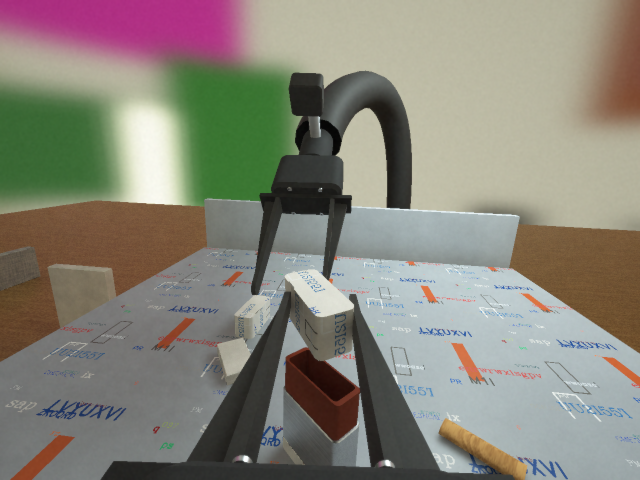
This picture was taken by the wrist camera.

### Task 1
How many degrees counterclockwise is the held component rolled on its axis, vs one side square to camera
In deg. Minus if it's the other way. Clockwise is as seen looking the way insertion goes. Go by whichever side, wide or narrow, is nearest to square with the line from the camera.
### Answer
24
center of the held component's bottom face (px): x=316, y=328
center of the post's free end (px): x=320, y=372
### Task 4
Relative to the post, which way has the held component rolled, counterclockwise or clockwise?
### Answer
clockwise
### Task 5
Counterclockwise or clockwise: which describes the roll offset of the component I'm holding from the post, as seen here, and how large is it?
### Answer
Clockwise, 16°.
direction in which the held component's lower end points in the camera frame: [0.00, 0.95, 0.31]
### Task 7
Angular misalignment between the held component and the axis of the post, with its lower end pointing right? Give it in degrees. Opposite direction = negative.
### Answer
2
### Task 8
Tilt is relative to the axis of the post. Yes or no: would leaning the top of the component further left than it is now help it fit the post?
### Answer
no
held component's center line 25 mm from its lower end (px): x=315, y=294
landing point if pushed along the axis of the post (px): x=315, y=364
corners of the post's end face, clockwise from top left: x=283, y=357, x=306, y=346, x=362, y=390, x=337, y=407
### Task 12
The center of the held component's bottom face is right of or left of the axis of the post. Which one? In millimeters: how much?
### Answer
left, 4 mm
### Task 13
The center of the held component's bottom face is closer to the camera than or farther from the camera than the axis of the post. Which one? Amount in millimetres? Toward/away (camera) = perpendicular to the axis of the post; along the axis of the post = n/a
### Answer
farther, 8 mm
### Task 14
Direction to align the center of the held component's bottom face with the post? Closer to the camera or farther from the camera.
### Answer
closer
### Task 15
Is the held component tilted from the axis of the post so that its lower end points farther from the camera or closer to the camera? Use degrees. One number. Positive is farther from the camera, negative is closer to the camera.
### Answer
4
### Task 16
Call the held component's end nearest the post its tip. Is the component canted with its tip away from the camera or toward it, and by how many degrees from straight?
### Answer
Tip away from the camera, 4°
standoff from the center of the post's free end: 28 mm
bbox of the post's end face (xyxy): [283, 346, 362, 407]
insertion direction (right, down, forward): [-0.04, 0.97, 0.25]
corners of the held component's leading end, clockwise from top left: x=284, y=310, x=315, y=302, x=355, y=350, x=317, y=363
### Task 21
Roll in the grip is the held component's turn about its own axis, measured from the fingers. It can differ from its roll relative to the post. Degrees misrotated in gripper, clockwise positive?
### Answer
-26°
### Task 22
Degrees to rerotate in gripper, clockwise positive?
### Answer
+26°
